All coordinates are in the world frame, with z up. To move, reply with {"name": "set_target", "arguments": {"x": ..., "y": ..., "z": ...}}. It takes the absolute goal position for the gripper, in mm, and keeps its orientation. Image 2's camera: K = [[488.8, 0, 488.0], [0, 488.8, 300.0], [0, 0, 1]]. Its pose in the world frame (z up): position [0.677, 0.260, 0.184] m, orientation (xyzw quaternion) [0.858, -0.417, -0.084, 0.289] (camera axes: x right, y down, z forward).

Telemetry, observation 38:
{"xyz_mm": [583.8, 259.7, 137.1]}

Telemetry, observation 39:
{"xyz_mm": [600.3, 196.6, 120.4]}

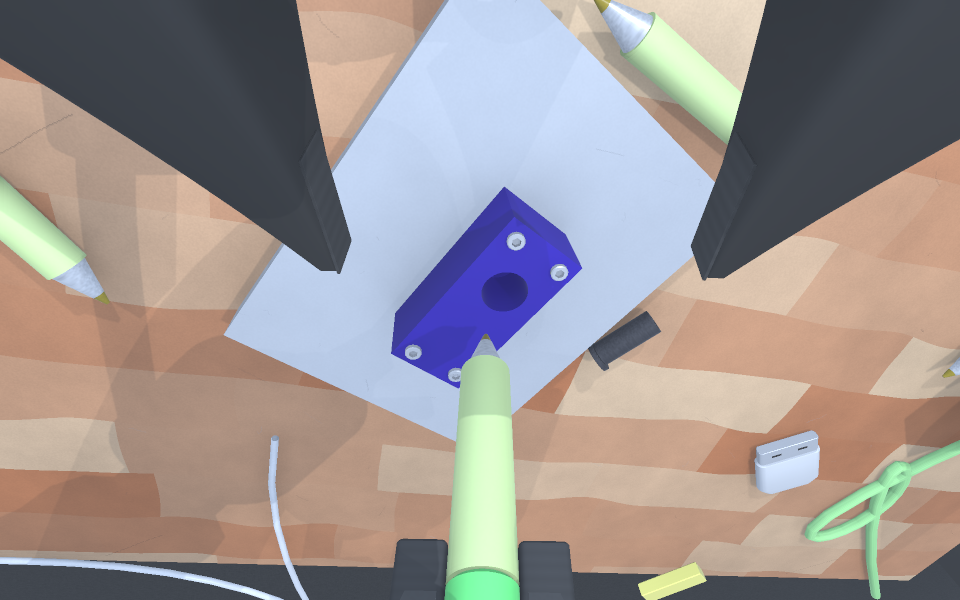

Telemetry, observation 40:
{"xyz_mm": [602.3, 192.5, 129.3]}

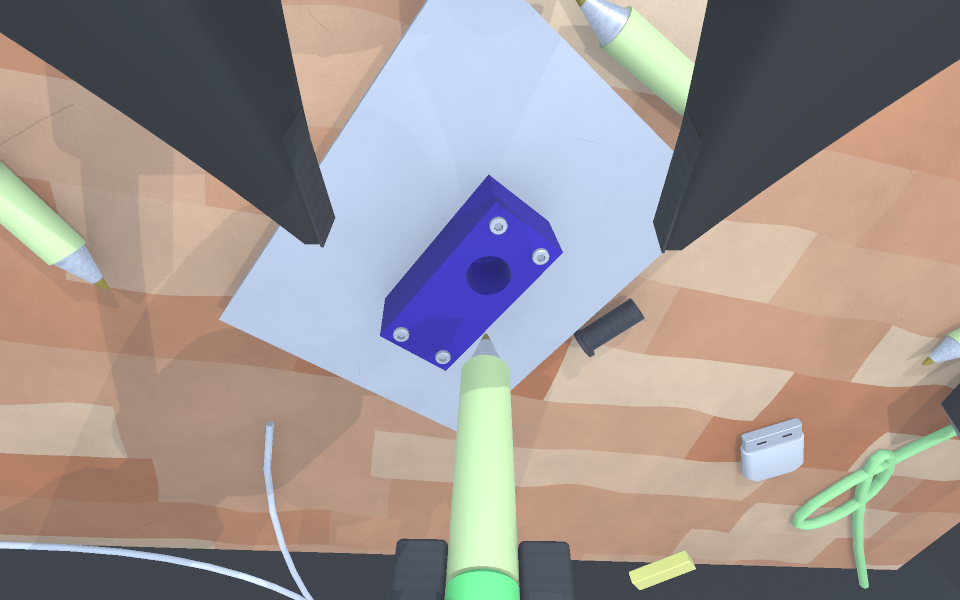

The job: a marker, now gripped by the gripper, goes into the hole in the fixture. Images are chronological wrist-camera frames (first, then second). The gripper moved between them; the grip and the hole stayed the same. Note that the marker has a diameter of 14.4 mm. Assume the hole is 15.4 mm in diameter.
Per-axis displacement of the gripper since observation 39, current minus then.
[2.0, -4.1, 8.9]
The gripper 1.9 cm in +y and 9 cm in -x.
{"name": "set_target", "arguments": {"x": 512.3, "y": 211.5, "z": 129.3}}
